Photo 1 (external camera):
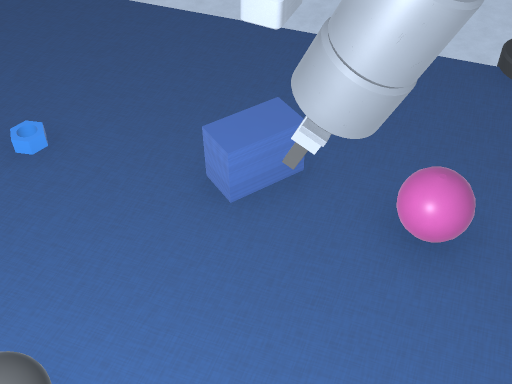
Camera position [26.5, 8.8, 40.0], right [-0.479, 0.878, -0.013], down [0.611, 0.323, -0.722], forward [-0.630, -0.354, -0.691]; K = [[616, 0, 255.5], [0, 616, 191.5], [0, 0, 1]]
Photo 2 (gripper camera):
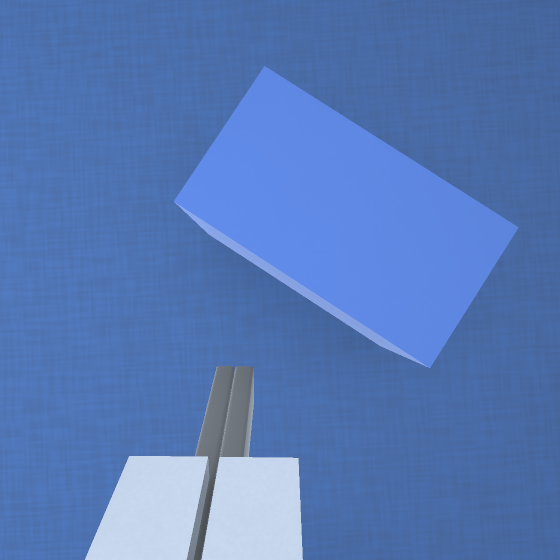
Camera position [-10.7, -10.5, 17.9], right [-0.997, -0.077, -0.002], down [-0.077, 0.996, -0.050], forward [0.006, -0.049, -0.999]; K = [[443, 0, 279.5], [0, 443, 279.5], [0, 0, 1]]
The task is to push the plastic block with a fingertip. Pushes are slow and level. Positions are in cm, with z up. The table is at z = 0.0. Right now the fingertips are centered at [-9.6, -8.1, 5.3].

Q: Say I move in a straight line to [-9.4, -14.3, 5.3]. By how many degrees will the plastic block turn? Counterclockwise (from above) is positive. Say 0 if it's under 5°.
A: -30

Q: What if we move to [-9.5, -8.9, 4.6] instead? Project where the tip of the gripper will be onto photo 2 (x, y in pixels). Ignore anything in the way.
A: [237, 353]

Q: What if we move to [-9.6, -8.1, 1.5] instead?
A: [246, 364]

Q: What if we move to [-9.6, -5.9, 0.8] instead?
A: [243, 419]

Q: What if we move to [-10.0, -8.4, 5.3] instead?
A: [248, 373]

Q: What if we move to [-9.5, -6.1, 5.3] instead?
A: [224, 454]

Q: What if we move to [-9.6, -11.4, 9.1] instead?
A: [230, 252]

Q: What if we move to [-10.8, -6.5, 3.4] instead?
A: [273, 425]
